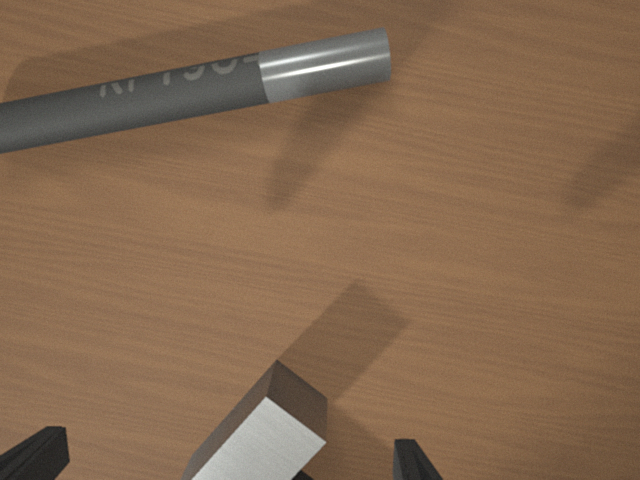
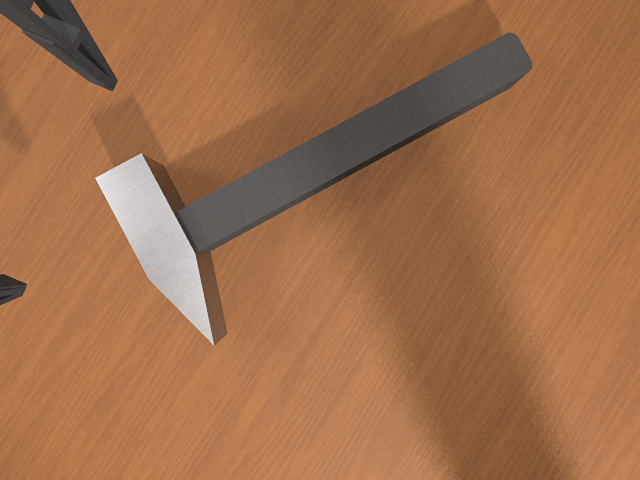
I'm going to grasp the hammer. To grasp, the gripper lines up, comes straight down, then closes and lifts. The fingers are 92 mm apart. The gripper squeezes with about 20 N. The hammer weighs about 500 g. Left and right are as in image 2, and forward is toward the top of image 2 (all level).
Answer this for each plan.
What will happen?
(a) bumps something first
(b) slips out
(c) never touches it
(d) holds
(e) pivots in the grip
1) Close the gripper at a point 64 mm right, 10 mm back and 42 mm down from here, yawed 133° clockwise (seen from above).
d
